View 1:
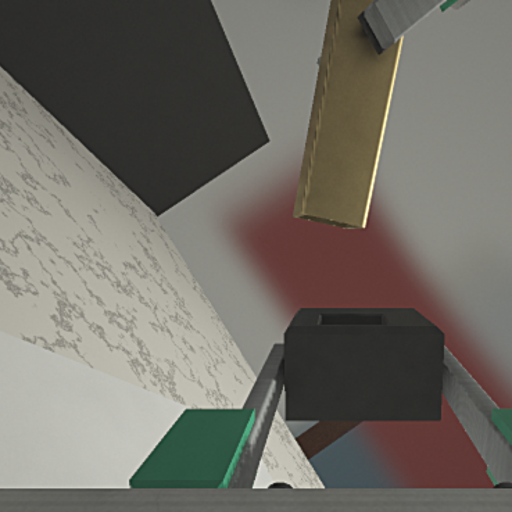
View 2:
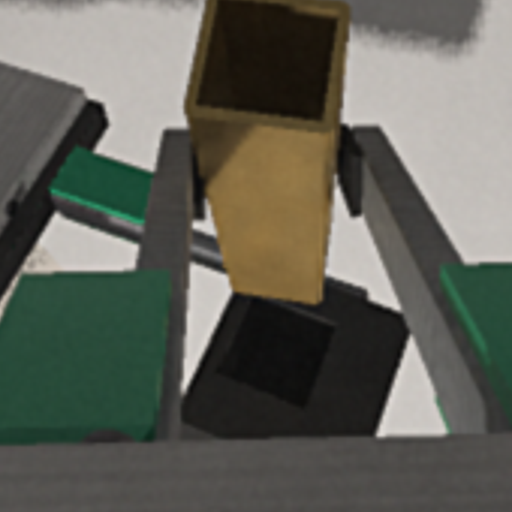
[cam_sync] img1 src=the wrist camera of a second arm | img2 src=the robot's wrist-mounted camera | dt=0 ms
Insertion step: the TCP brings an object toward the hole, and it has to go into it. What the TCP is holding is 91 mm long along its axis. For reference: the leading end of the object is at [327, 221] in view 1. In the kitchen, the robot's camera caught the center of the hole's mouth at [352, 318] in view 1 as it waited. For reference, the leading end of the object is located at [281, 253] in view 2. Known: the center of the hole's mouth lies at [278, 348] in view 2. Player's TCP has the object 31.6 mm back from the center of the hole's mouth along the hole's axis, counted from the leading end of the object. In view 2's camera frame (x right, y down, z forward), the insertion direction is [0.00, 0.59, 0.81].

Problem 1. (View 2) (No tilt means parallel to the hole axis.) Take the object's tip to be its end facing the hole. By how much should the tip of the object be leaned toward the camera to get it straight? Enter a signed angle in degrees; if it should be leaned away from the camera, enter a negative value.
11°
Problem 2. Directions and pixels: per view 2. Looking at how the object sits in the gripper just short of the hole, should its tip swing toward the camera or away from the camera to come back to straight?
Its tip should swing 11° toward the camera.
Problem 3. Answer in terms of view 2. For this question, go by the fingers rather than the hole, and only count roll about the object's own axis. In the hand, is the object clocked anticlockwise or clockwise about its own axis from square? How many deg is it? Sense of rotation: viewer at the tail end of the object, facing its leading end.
Clockwise, 11 deg
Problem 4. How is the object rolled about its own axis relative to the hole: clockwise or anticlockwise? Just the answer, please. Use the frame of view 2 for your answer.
Anticlockwise
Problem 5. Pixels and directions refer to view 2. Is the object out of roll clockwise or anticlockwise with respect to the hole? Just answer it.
Anticlockwise
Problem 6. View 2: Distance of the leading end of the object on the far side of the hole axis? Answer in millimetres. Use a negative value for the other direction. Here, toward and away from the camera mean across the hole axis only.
9
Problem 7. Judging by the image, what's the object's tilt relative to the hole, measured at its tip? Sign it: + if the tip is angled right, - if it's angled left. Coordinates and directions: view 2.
2°
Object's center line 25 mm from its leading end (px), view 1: [342, 140]
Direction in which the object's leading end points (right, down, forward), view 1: [-0.19, 0.97, 0.15]
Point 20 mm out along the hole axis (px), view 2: [280, 314]
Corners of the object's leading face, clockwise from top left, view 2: [244, 203], [332, 216], [320, 304], [228, 290]
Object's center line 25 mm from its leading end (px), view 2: [279, 216]
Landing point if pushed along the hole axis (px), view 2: [278, 312]
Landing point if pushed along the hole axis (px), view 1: [327, 320]
